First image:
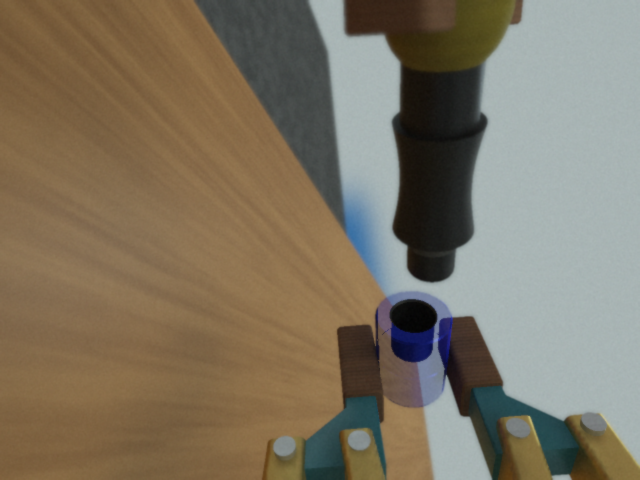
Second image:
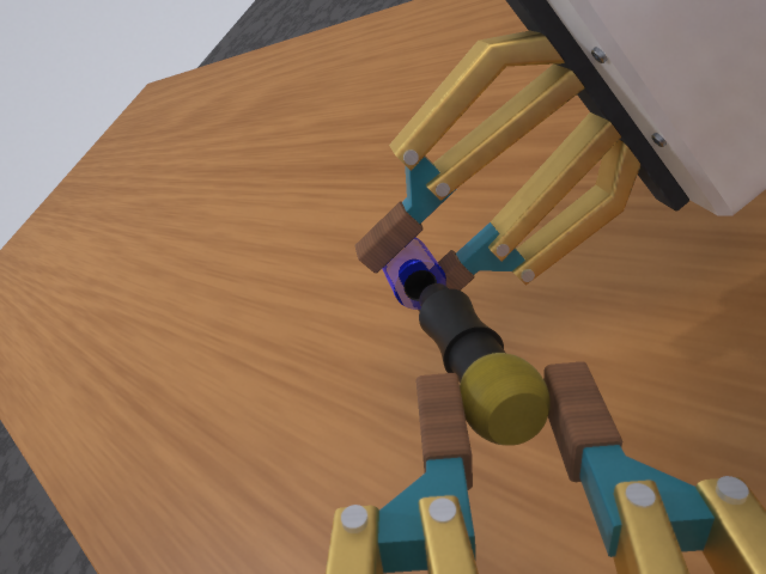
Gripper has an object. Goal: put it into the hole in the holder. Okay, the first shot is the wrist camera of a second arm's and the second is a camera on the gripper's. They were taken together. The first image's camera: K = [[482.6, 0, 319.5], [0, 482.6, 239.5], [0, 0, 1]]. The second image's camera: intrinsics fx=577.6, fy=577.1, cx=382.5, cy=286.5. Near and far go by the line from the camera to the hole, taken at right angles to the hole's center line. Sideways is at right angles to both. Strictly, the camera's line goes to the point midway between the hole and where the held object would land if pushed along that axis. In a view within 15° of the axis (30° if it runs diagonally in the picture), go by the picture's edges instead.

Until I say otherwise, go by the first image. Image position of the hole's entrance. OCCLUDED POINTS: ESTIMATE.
(413, 315)
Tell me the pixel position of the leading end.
(430, 267)
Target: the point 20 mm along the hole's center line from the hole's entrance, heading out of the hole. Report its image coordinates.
(416, 248)
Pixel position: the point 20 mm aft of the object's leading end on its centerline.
(434, 186)
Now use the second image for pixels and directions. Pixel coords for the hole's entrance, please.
(420, 285)
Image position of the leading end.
(434, 297)
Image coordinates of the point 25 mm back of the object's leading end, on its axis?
(462, 338)
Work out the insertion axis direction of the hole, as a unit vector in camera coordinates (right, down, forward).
[-0.19, -0.42, 0.89]
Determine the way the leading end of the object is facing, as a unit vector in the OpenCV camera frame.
[-0.22, -0.42, 0.88]
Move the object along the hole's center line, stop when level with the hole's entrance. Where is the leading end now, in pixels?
(421, 275)
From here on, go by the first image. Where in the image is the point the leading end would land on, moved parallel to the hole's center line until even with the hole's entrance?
(426, 322)
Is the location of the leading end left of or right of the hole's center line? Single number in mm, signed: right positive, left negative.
3
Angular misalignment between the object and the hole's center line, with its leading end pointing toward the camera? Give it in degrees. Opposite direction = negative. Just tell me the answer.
-1.3
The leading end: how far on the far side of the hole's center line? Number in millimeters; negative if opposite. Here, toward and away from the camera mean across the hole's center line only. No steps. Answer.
-2
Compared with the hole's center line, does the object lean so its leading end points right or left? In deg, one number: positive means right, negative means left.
0.6
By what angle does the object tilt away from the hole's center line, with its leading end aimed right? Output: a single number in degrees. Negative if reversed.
0.6
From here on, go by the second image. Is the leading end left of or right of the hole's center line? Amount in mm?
2 mm right
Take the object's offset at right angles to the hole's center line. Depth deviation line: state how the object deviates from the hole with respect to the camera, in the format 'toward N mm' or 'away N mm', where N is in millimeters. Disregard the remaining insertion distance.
toward 3 mm
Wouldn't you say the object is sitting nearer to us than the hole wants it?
Yes
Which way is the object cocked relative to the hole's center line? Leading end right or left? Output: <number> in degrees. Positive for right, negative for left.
-1.3
